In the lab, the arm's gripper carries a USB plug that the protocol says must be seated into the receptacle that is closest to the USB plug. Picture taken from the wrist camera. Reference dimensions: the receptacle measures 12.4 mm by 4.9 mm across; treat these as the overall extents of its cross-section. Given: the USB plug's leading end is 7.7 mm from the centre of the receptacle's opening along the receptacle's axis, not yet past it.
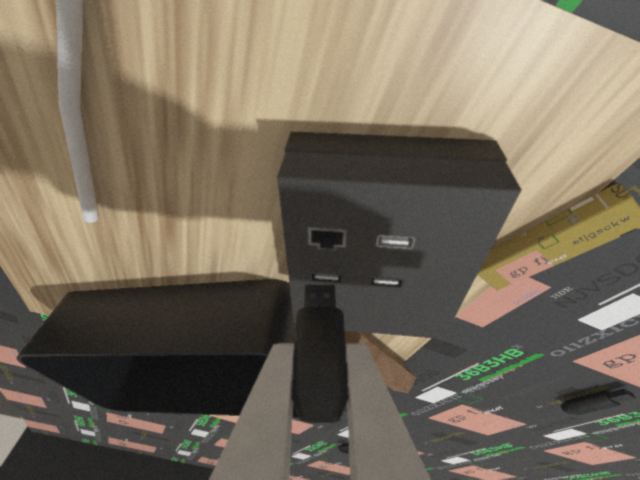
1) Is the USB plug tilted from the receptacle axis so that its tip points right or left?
Left

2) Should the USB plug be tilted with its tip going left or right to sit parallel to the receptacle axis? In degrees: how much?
6° right

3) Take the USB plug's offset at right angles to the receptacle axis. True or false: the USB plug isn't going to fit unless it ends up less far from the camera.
False

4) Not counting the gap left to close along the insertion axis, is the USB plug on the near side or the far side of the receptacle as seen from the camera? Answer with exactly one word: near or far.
near

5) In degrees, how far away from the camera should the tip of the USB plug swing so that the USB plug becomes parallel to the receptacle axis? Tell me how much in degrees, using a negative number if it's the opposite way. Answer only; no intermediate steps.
-2

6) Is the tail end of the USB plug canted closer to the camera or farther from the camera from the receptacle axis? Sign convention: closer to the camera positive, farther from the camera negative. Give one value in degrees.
2

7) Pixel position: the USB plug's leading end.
[319, 287]

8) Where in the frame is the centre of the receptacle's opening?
[326, 277]

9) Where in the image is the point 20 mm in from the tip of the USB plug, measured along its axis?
[319, 332]

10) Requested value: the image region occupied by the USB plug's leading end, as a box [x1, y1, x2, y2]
[304, 283, 335, 291]

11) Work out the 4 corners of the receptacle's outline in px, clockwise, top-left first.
[311, 273], [341, 275], [340, 282], [311, 280]

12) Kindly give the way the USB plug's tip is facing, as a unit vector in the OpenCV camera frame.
[0.00, -0.69, 0.73]

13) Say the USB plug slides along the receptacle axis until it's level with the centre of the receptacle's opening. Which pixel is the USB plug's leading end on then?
[321, 272]

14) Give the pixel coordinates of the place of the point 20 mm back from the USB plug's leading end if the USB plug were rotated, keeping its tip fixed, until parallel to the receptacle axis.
[314, 332]
